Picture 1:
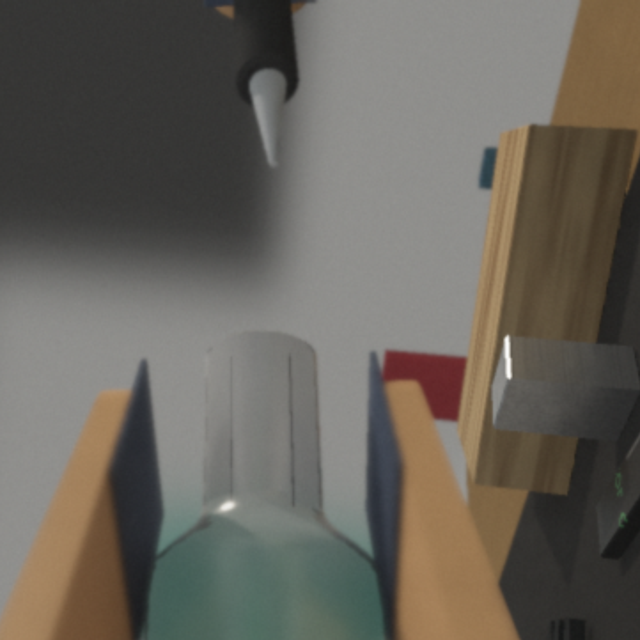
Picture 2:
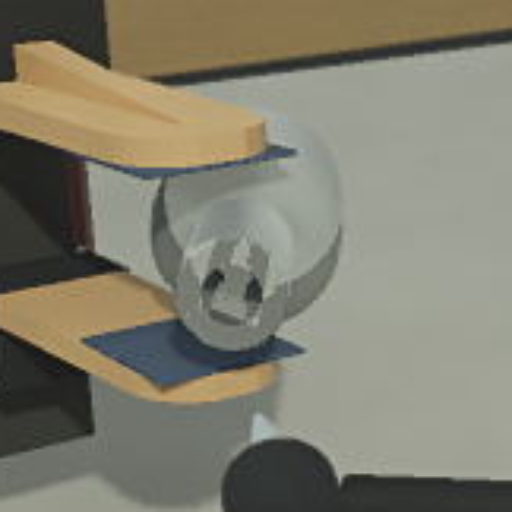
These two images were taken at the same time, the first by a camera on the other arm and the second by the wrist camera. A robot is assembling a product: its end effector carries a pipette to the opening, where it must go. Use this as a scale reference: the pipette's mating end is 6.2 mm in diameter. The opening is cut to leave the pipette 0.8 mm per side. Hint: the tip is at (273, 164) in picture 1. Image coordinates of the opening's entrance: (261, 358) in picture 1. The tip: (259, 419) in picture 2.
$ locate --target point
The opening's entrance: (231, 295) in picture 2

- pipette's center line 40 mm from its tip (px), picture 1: (263, 23)
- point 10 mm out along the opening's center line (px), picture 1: (260, 296)
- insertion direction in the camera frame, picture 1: [-0.02, 0.90, -0.44]
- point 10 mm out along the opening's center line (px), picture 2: (225, 319)
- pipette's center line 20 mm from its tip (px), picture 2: (277, 486)
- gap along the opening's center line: 39.0 mm
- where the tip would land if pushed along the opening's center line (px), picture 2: (274, 310)
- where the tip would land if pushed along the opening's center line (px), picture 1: (277, 377)
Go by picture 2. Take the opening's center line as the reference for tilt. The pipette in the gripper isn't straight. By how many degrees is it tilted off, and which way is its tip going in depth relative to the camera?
4°, tip away from the camera
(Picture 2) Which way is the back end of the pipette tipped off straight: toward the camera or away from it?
The back end is tipped toward the camera.
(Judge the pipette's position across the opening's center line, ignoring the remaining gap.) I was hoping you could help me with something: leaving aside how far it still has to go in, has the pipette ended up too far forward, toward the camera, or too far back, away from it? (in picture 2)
back
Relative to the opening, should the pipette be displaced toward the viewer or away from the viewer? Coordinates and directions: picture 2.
Toward the viewer
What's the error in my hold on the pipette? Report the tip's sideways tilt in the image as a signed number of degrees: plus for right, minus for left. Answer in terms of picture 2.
-7°
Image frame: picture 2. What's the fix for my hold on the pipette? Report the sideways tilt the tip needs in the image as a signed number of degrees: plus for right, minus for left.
7°
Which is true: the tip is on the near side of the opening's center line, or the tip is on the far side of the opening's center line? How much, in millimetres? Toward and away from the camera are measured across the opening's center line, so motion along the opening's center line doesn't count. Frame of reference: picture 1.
far side, 5.4 mm
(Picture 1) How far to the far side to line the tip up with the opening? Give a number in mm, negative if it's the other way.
-5.4
